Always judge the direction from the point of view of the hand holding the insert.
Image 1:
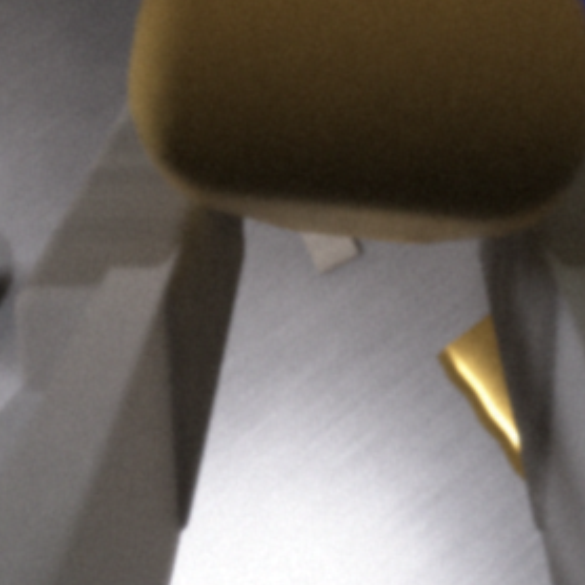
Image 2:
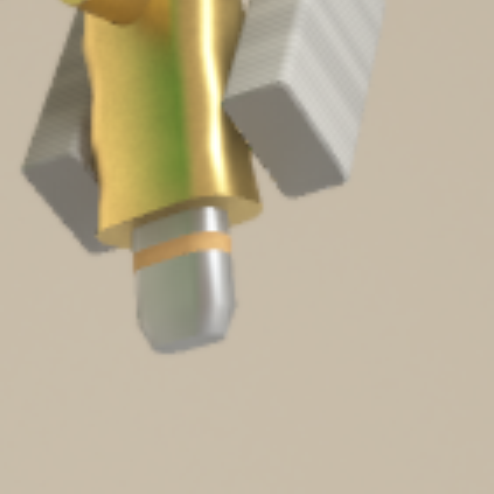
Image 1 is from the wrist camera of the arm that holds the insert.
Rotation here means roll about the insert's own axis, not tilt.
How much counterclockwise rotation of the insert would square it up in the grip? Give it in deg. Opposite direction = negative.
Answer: +6
